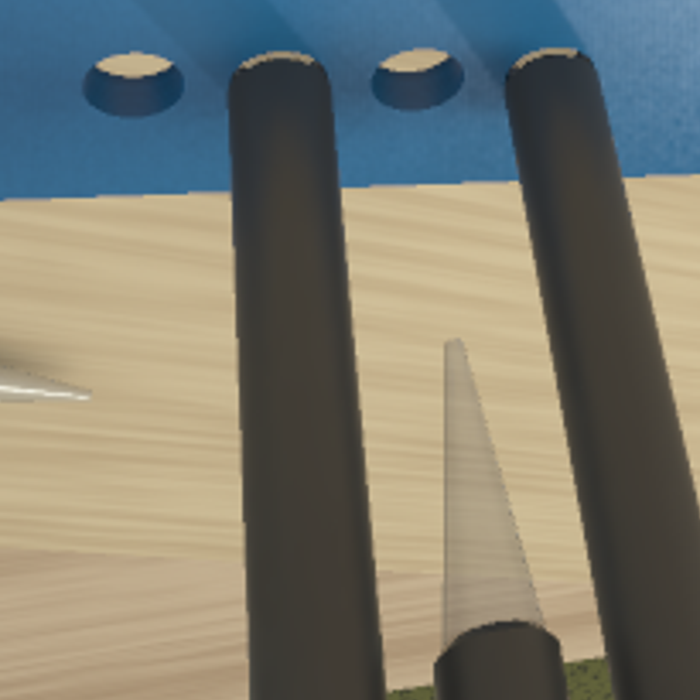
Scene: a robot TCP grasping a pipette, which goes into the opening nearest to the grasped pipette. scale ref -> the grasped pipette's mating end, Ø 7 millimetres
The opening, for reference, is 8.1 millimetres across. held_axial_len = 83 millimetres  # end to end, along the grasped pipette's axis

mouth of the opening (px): [417, 80]
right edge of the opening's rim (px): [464, 73]
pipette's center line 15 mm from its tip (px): [479, 530]
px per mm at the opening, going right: 11.8
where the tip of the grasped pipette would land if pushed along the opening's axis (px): [417, 81]
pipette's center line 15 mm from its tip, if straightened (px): [479, 530]
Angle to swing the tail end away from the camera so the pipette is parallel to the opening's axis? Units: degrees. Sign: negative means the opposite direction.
0.0
